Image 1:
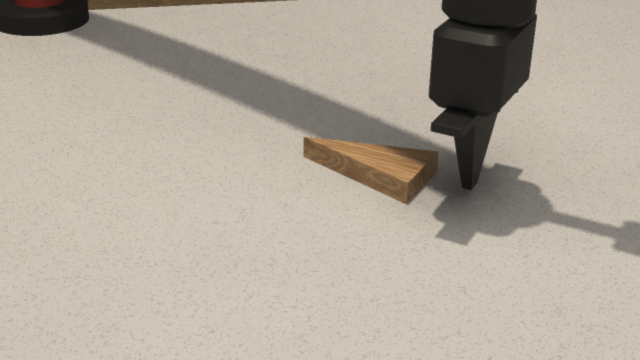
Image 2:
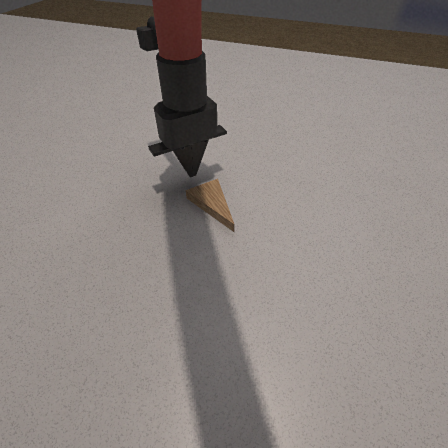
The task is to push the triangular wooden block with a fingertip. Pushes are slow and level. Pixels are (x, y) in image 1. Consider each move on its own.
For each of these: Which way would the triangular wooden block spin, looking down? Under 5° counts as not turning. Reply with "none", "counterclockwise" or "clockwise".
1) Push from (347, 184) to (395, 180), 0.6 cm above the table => counterclockwise
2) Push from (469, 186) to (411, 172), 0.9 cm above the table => none
